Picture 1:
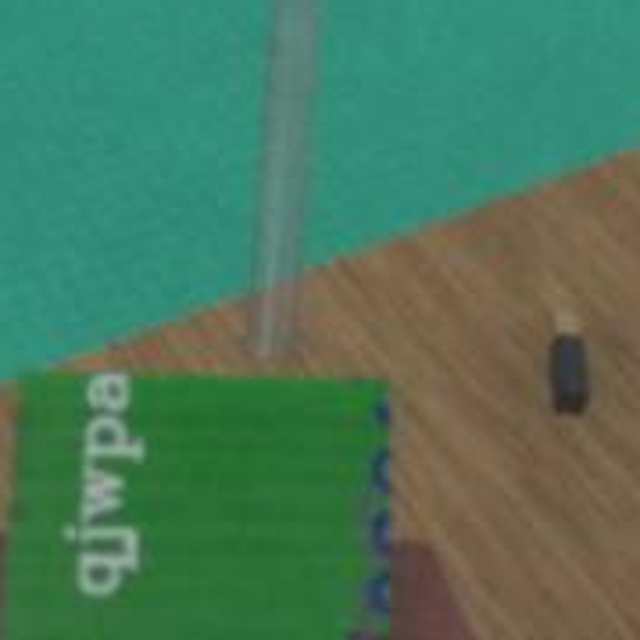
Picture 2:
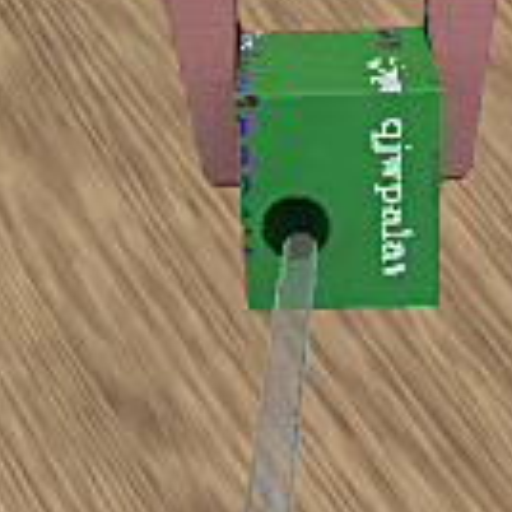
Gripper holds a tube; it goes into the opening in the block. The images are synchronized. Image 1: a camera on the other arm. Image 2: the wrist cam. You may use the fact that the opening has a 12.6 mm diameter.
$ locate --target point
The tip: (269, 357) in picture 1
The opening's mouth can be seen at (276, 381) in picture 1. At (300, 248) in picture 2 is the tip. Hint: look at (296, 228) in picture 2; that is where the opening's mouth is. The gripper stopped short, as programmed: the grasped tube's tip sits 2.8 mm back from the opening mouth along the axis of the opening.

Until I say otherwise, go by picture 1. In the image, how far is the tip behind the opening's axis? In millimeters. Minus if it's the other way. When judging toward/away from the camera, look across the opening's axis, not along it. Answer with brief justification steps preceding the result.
Picture 1: tip at (269, 357), opening at (276, 381)
Picture 2: tip at (300, 248), opening at (296, 228)
Let g be the gap along the axis, d the offset away from picture 1's camera, and s the offset to the right in picture 1
s ≈ -0.9 mm
In picture 1 it looks 2.7 mm out along the axis: 1.0 g - 0.02 d = 2.7
In picture 2 it looks 3.6 mm out along the axis: 0.4 g + 0.92 d - 0.02 s = 3.6
Solving: g = 2.8 mm, d = 2.7 mm
So: 2.7
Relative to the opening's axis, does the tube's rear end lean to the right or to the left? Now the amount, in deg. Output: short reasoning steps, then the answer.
Tip at (269, 357)
30 mm back along its center line: (289, 111)
If it were straight, that would be at (275, 110)
The difference has a component of 13.2 px to the right
At about 8.11 px/mm, that's 13.2 / 8.11 = 1.6 mm
Its rear end leans asin(1.6 / 30) = 3° that way, so its tip points to the left
So: Right, 3°
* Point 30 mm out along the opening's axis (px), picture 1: (282, 128)
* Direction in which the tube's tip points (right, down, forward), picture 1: [-0.08, 0.97, -0.22]
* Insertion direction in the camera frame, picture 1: [-0.02, 0.98, -0.22]
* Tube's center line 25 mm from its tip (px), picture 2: (292, 309)
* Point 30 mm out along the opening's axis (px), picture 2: (296, 301)
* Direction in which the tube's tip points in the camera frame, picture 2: [0.04, -0.42, 0.91]
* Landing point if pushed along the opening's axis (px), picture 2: (300, 242)
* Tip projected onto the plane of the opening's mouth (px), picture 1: (269, 381)
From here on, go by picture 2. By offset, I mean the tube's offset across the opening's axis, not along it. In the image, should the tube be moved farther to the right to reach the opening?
No
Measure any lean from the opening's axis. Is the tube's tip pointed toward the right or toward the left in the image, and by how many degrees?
Toward the right, 3°
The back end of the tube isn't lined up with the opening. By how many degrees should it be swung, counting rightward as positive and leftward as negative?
+3°
